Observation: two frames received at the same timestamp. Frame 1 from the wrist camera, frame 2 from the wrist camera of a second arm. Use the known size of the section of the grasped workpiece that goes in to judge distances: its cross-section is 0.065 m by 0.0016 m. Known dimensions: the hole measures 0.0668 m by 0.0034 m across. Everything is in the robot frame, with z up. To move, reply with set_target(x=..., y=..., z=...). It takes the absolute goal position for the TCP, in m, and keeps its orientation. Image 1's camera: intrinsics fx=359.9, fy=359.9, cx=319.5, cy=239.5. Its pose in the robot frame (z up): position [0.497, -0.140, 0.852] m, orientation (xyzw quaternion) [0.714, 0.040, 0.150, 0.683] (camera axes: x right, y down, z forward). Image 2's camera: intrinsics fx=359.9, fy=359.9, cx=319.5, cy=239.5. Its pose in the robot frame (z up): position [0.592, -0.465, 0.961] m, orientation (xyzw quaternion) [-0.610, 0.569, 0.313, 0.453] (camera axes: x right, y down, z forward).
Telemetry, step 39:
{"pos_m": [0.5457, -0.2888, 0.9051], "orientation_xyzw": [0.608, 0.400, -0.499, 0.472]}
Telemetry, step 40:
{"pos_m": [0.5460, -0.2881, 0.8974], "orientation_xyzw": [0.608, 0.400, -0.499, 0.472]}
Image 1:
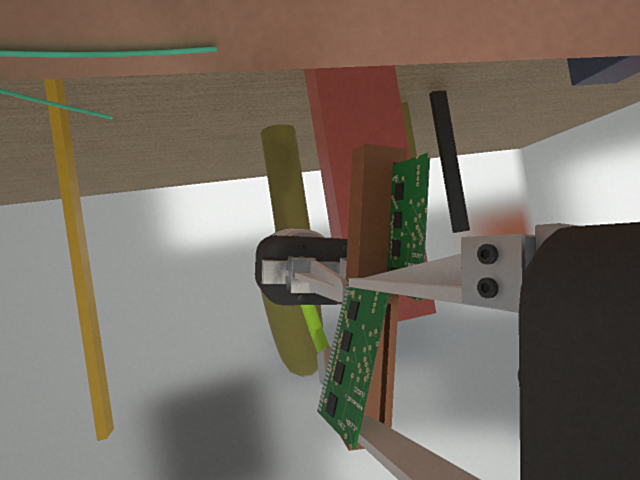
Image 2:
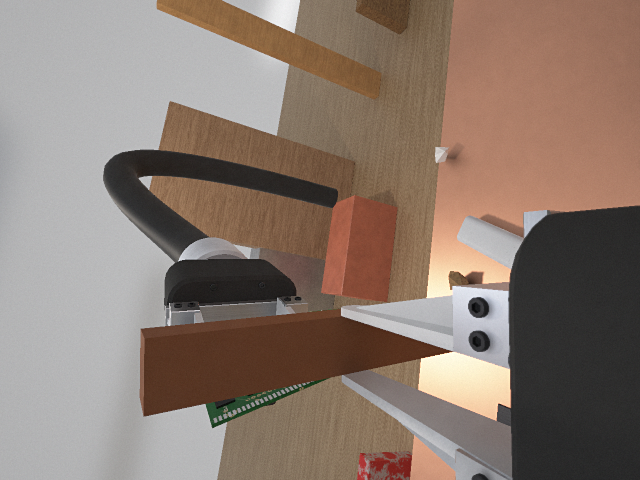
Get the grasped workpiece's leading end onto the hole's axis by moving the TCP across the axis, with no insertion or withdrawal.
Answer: set_target(x=0.5730, y=-0.2903, z=0.9185)
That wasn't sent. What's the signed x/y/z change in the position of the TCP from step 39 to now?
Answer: [0.0003, 0.0007, -0.0077]
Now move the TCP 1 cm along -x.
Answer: set_target(x=0.5360, y=-0.2881, z=0.8974)
